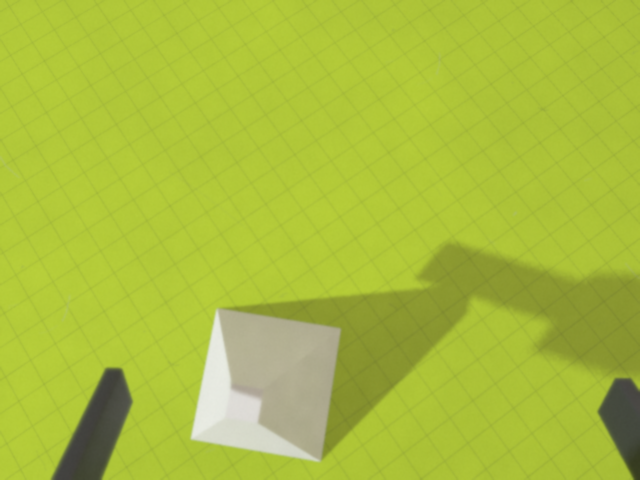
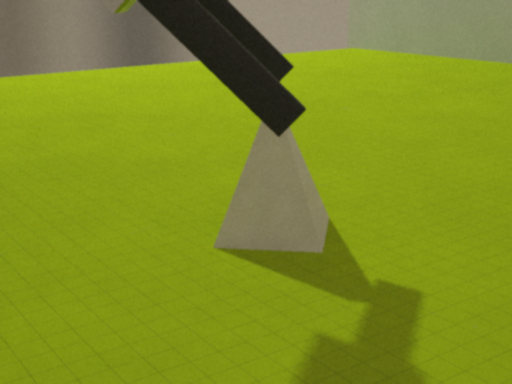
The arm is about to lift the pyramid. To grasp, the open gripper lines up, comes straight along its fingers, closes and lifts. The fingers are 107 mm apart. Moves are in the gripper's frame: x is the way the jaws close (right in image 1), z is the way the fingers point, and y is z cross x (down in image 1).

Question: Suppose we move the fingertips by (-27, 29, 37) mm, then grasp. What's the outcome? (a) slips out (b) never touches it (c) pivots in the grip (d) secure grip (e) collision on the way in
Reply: d

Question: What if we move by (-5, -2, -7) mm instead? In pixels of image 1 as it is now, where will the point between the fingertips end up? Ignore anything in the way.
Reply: (345, 413)

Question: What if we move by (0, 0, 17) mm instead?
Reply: (361, 334)

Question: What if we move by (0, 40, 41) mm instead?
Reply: (350, 369)

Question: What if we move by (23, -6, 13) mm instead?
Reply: (461, 329)

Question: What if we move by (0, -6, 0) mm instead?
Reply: (367, 372)

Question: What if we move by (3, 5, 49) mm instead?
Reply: (363, 273)
